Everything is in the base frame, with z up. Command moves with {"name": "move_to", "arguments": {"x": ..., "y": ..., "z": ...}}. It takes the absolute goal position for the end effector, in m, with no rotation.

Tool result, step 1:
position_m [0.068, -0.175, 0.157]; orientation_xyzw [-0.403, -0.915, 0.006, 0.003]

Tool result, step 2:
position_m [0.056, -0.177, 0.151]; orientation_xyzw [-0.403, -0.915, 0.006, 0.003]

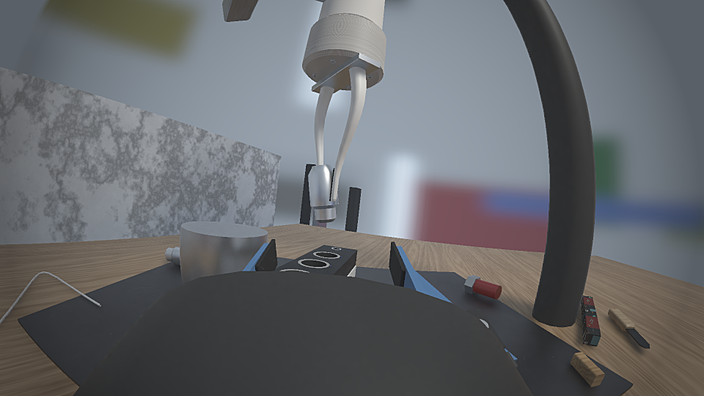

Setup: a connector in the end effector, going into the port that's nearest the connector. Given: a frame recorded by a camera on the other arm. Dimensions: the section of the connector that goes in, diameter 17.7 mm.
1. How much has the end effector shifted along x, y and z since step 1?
[-0.012, -0.002, -0.006]
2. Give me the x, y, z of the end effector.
[0.056, -0.177, 0.151]
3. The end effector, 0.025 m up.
{"name": "move_to", "arguments": {"x": 0.056, "y": -0.177, "z": 0.176}}
